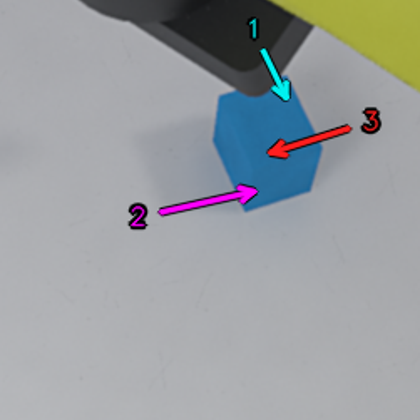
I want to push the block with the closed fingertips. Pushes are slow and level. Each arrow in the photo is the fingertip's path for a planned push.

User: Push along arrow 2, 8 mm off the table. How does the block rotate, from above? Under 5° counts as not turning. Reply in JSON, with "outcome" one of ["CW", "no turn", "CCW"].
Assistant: {"outcome": "CCW"}
